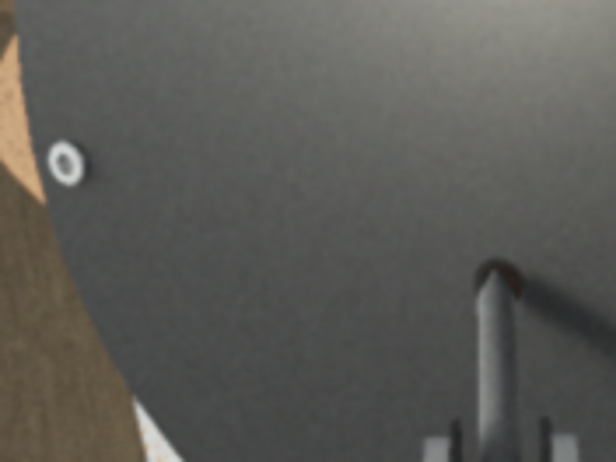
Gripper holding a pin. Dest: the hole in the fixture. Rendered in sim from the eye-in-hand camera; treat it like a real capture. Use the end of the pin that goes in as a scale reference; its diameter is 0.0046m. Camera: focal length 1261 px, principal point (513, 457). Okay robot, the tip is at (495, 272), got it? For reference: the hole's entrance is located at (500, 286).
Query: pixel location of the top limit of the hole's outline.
(500, 265)

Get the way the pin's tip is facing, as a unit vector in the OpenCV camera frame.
[-0.03, -0.62, 0.78]

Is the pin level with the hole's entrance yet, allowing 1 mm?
Yes

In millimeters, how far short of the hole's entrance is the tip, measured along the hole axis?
0.3 mm

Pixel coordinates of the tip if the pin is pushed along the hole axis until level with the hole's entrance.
(496, 271)

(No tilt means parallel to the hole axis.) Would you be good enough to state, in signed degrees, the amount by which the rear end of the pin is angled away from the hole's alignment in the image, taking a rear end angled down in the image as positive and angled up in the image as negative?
+14.0°

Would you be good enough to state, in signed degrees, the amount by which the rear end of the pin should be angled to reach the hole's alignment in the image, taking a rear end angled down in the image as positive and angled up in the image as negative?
-14.0°

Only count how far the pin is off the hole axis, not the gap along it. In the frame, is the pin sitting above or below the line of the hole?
Above

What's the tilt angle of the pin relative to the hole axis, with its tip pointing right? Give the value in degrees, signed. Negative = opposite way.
-23.7

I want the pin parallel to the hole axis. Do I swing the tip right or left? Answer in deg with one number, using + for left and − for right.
-23.7

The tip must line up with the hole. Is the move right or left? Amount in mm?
Right, 0.6 mm

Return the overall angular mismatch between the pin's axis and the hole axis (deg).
27.9 degrees
